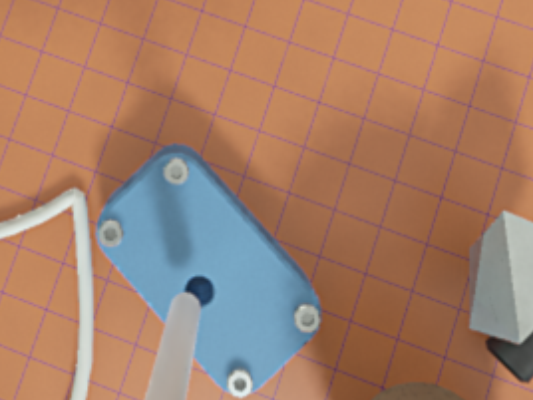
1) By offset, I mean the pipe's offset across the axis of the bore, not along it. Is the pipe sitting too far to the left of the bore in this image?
Yes

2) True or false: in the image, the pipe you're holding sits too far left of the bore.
True

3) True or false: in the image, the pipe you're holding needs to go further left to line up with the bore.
False

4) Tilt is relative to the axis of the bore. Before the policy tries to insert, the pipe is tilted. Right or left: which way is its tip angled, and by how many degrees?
Right, 6 degrees
